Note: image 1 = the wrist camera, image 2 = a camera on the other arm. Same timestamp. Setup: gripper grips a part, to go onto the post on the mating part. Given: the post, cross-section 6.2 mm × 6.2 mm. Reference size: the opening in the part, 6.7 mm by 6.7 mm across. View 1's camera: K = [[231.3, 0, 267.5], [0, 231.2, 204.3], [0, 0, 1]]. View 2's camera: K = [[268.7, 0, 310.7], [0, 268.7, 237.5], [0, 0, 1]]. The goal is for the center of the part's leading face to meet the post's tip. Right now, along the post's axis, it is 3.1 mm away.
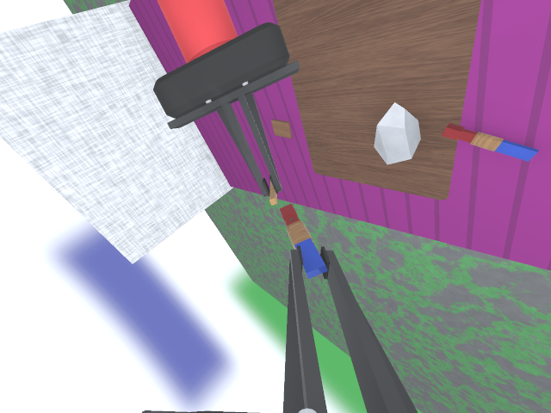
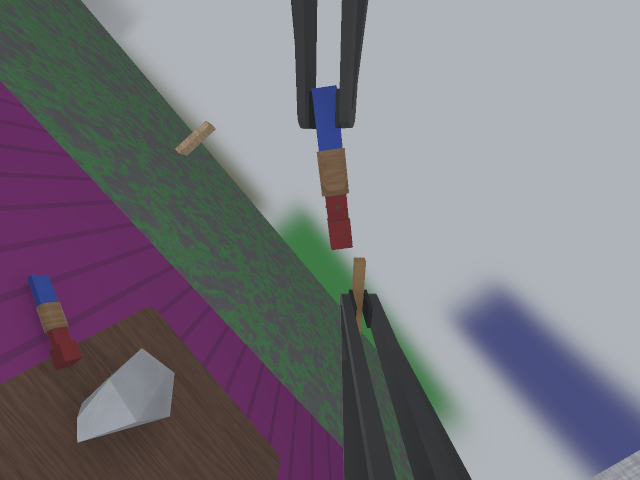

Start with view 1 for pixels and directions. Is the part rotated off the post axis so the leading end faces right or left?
Left

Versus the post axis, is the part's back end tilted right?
Yes

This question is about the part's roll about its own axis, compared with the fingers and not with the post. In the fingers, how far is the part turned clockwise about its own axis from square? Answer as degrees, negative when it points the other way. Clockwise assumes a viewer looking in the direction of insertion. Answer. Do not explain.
-24

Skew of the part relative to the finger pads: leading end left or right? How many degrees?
Left, 9°

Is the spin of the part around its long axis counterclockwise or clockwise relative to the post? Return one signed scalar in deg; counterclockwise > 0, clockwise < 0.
0

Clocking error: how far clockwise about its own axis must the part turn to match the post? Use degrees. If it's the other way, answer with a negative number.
0

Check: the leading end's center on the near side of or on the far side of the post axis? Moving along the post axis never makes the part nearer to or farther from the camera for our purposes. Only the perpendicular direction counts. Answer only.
Far side

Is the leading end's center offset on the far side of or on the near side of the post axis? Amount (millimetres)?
Far side, 9.5 mm

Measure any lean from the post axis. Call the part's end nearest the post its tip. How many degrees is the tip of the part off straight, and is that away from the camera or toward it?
3°, toward the camera
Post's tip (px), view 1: (273, 201)
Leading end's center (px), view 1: (287, 211)
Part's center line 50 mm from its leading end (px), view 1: (301, 240)
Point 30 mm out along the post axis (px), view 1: (273, 215)
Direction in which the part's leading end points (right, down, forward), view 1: [-0.13, -0.41, 0.90]
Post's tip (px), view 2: (359, 259)
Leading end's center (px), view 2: (341, 245)
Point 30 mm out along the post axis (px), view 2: (363, 207)
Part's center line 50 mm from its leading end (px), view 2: (331, 159)
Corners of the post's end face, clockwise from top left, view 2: (353, 257), (364, 257), (366, 262), (355, 262)
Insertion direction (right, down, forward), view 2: [0.00, 0.94, 0.34]
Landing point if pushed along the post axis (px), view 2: (340, 250)
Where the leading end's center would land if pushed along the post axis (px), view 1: (287, 210)

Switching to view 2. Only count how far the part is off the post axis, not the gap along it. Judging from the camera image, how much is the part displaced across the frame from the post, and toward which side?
11.1 mm toward the left

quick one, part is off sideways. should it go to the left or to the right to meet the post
to the right
